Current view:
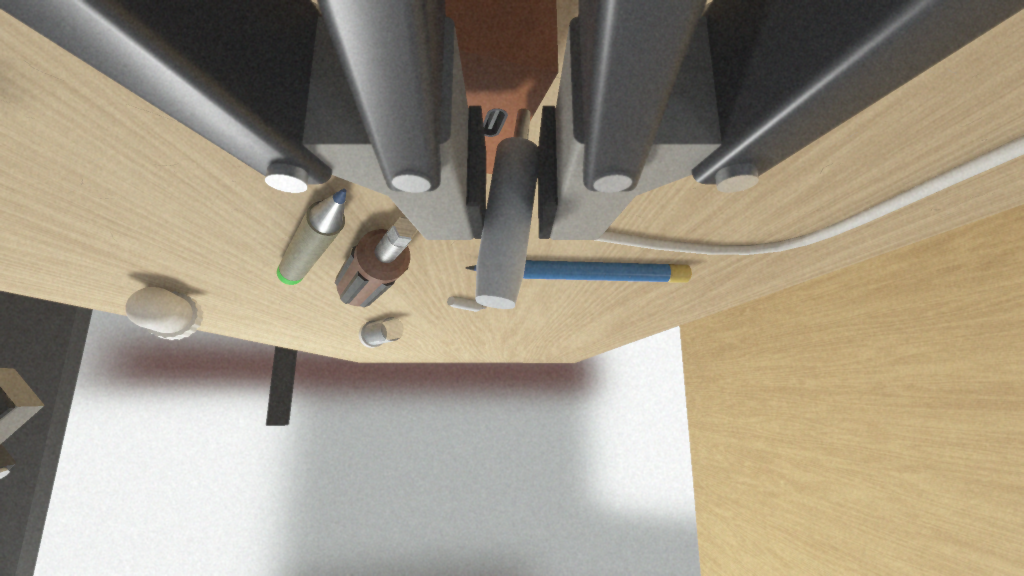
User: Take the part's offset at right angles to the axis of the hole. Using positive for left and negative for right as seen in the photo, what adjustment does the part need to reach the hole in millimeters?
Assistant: +6.1 mm
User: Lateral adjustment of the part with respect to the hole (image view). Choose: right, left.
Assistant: Left
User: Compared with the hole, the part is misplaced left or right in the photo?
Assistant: Right
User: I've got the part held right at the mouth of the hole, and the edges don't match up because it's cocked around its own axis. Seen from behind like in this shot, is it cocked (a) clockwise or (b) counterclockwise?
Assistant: b
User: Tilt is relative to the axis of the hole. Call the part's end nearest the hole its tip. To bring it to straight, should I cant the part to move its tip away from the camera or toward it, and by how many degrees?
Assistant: Tip toward the camera, 2°
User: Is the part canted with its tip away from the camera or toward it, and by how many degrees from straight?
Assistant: Tip away from the camera, 2°
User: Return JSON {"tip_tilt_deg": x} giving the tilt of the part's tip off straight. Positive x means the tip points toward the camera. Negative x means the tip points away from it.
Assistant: {"tip_tilt_deg": -2}
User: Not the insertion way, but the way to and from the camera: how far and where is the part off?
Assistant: 4.3 mm too close to the camera
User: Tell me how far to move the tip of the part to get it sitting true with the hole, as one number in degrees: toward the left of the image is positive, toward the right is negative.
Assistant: 8°
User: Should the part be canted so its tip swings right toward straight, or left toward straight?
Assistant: Left
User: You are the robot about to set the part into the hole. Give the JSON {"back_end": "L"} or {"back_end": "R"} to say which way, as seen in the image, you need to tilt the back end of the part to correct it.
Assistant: {"back_end": "R"}
